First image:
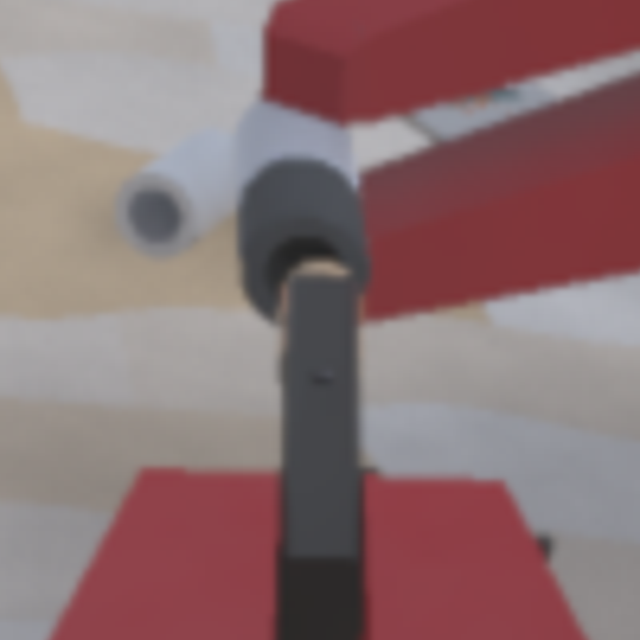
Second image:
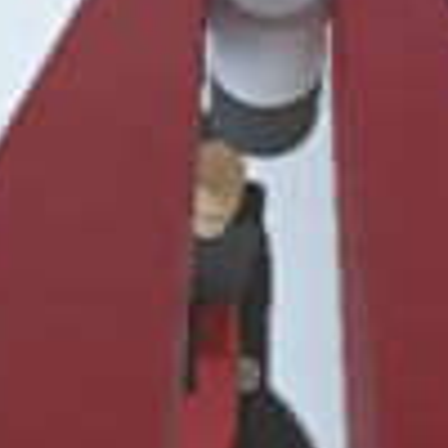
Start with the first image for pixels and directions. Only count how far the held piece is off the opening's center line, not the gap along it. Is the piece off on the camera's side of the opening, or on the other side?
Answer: the camera's side
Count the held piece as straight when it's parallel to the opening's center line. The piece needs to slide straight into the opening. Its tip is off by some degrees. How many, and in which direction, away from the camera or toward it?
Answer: 4.0 degrees, away from the camera.
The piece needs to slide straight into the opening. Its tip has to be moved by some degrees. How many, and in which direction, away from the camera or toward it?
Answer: 4.0 degrees, toward the camera.
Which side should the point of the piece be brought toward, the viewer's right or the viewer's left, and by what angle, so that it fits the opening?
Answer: The viewer's left, 2.1°
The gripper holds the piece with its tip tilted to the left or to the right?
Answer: The tip is tilted to the right.
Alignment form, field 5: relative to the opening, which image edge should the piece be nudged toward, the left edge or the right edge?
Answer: Left edge
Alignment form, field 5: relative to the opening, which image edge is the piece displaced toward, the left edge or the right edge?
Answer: Right edge
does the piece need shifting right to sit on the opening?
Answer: no
